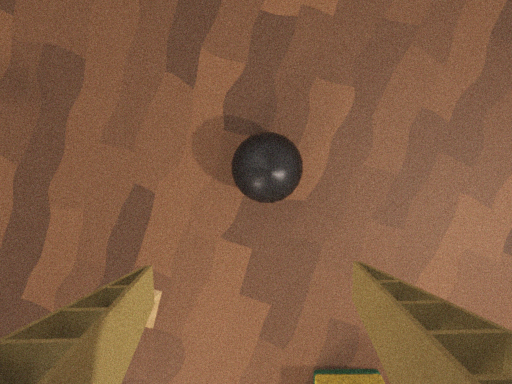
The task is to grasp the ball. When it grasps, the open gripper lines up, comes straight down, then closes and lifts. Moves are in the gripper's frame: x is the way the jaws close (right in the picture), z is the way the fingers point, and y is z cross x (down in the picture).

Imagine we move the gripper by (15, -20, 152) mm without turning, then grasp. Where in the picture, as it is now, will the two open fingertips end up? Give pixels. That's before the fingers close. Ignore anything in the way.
(223, 170) and (320, 168)

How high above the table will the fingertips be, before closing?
31 mm

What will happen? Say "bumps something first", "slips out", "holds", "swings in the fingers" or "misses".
holds

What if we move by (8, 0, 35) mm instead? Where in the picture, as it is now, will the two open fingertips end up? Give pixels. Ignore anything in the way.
(192, 251) and (352, 247)

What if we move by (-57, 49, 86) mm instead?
(94, 304) and (214, 301)

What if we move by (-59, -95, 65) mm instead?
(46, 35) and (196, 33)

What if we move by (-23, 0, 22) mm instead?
(109, 263) and (282, 259)

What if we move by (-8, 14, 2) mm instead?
(134, 318) and (326, 314)

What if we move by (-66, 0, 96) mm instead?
(78, 218) and (197, 216)

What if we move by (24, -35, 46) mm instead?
(226, 166) and (381, 163)

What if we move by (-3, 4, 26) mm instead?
(161, 267) and (328, 263)
